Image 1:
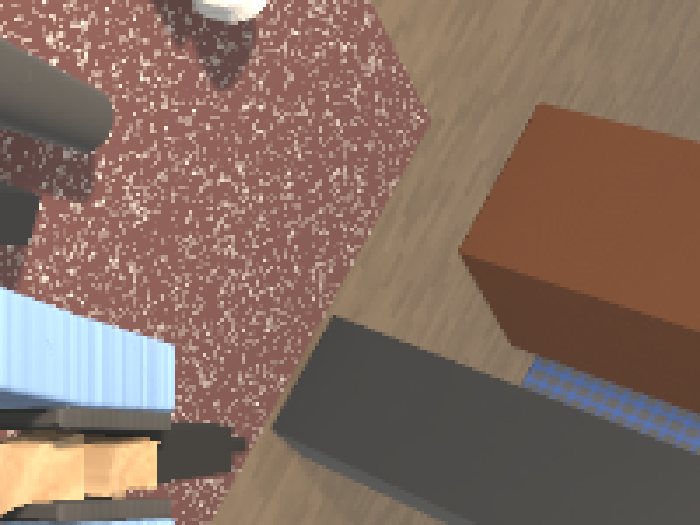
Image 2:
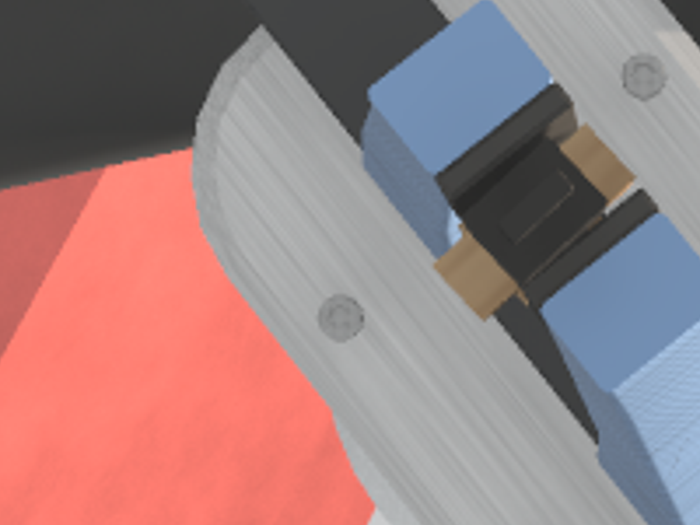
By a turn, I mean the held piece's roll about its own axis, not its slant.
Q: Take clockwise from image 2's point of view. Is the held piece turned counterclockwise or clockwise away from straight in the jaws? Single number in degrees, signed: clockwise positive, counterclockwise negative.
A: -4
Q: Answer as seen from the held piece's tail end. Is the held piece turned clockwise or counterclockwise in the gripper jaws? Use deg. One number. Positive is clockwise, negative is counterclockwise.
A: 4
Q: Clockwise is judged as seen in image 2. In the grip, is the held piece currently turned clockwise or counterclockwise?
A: Counterclockwise
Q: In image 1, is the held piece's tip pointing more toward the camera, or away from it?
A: Away
